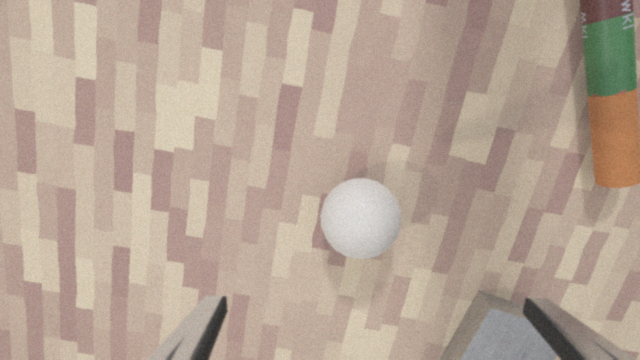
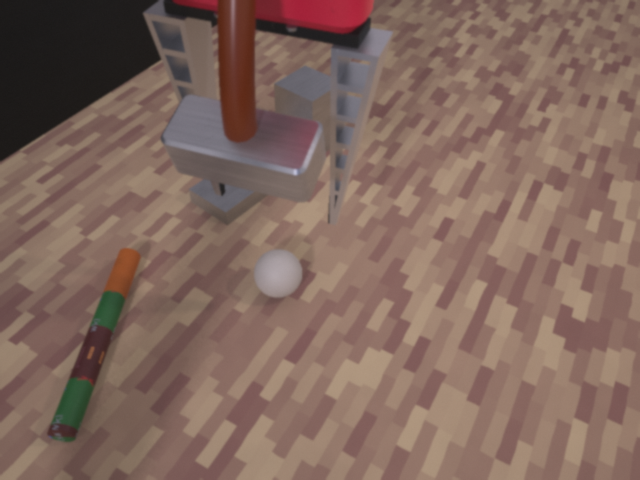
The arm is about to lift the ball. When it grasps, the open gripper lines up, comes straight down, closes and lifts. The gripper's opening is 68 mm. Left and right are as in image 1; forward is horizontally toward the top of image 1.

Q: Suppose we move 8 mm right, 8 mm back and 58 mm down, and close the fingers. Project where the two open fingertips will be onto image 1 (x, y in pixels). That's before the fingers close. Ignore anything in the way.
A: (285, 231) and (460, 232)

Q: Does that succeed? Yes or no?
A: No

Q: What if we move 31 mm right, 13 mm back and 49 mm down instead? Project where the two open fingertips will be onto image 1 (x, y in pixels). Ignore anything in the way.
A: (348, 253) and (532, 254)

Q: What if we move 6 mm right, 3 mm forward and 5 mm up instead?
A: (247, 306) and (567, 308)
